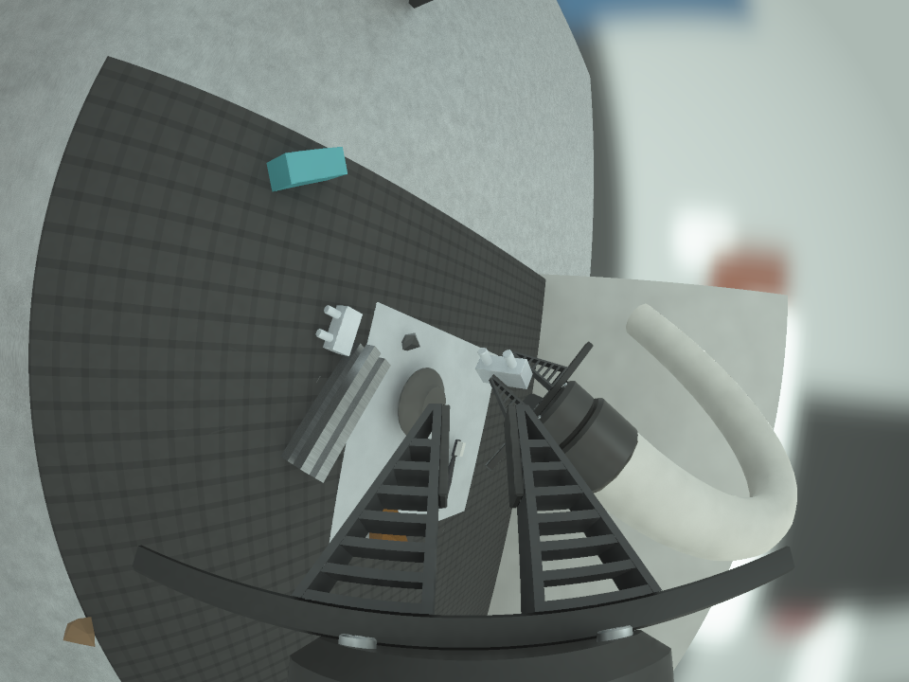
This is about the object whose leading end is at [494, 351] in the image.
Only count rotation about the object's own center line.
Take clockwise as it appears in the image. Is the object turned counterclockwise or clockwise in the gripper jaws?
Counterclockwise

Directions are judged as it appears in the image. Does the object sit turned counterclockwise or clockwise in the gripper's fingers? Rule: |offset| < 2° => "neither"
Counterclockwise

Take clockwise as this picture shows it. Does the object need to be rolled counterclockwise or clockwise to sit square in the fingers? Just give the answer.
Clockwise
